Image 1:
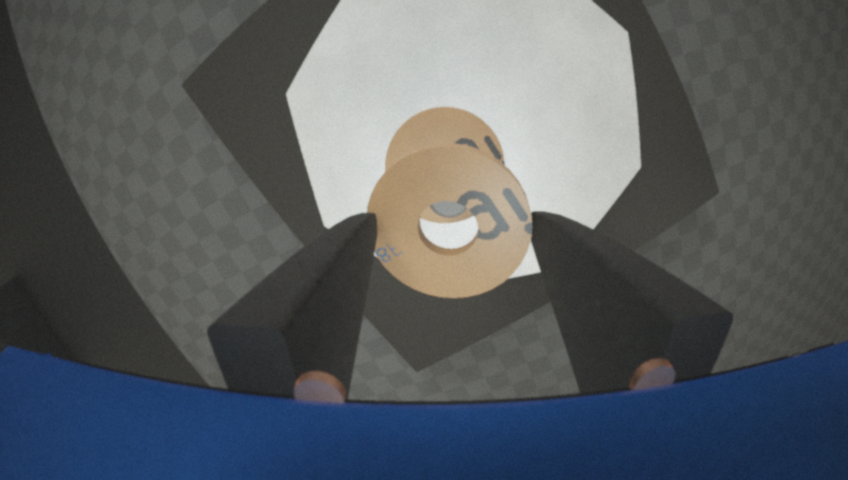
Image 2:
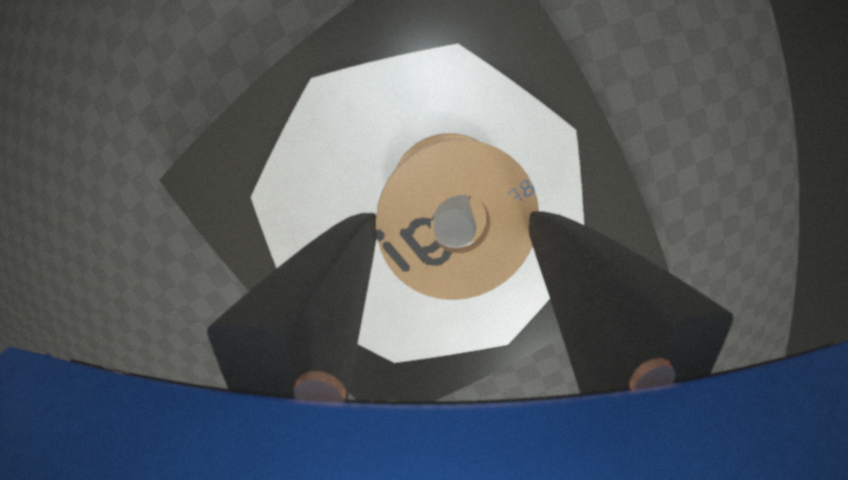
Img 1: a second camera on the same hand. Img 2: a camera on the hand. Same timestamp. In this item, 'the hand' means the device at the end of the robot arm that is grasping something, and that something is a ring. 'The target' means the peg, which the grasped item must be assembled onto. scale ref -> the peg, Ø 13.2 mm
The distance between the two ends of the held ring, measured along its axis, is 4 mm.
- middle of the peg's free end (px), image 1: [449, 198]
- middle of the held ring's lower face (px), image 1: [449, 222]
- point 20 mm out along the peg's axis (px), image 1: [453, 223]
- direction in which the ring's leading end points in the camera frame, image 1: [0.16, -0.47, 0.87]
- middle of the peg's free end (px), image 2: [455, 230]
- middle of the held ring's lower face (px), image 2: [457, 220]
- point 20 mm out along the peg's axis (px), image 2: [459, 260]
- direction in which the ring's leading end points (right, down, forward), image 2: [-0.13, -0.33, 0.94]
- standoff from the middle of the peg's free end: 5.4 mm
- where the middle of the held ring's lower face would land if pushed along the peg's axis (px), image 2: [456, 213]
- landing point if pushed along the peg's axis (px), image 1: [448, 215]
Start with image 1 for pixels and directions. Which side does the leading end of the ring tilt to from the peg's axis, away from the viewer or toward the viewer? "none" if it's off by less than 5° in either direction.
none
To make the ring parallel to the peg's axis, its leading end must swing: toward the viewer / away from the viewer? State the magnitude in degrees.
away, 3°
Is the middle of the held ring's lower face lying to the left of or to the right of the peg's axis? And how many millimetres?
left, 1.0 mm
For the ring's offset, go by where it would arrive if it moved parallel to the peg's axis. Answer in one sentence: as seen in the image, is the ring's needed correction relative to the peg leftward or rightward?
Its needed correction is rightward.
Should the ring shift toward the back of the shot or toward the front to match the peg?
Toward the front
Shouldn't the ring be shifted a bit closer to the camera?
Yes
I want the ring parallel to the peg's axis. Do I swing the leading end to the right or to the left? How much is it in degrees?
left, 9°
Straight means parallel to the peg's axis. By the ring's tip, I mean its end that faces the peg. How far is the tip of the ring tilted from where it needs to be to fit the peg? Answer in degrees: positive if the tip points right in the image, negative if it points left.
+9°
